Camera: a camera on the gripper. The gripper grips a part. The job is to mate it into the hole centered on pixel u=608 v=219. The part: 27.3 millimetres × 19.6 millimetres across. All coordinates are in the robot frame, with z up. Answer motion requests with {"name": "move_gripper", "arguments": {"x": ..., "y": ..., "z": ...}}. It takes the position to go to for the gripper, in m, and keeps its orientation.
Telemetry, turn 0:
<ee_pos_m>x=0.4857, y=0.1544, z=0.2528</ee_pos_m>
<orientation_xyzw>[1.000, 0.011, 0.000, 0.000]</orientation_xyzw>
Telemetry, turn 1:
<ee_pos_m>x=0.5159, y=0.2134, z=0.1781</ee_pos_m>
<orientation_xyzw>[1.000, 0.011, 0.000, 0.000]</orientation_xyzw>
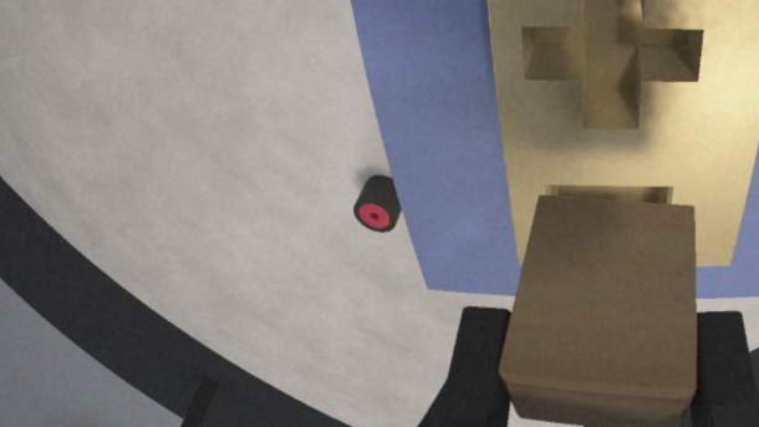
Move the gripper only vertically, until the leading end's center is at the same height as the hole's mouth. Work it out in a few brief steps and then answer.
Now at x=0.5159, y=0.2134, z=0.1781
Move by x=0.0000, y=0.0000, z=-0.0236
x: 0.5159 + 0.0000 = 0.5159
y: 0.2134 + 0.0000 = 0.2134
z: 0.1781 - 0.0236 = 0.1545
Final answer: {"name": "move_gripper", "arguments": {"x": 0.5159, "y": 0.2134, "z": 0.1545}}

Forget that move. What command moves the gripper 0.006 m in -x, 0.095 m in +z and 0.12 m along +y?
{"name": "move_gripper", "arguments": {"x": 0.5099, "y": 0.3334, "z": 0.2731}}
